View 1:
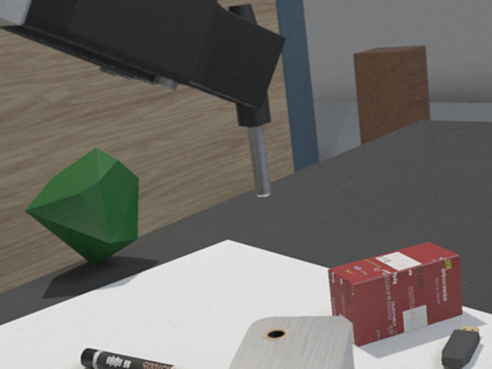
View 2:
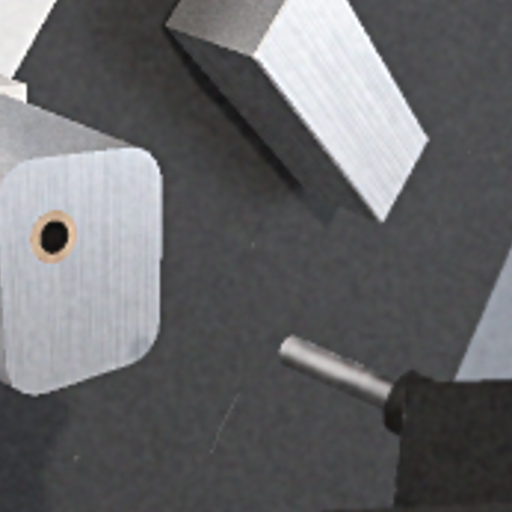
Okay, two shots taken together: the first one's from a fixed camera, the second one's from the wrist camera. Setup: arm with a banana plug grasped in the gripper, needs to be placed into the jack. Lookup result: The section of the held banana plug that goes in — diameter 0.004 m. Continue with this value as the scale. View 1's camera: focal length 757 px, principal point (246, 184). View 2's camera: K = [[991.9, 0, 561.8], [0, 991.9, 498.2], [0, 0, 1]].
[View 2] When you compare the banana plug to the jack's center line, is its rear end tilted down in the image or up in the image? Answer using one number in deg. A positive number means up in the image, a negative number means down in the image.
0

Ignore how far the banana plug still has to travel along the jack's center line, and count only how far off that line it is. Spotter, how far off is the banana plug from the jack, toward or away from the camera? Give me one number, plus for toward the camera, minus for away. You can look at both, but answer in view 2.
-2 mm
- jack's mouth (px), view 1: (276, 334)
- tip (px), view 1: (263, 195)
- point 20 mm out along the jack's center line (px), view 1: (267, 262)
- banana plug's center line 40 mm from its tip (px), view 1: (243, 30)
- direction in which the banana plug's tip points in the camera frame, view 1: [0.13, 0.96, 0.24]
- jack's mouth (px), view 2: (54, 237)
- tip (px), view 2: (286, 348)
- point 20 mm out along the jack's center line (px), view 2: (166, 287)
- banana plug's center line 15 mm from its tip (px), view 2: (382, 392)
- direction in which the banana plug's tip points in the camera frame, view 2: [-0.87, -0.40, 0.29]
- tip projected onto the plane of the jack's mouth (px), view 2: (65, 248)
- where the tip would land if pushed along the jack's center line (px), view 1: (281, 337)

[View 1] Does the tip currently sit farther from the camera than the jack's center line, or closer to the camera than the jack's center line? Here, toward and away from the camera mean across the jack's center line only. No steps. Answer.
closer

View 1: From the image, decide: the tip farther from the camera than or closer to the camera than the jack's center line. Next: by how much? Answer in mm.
closer, 2 mm
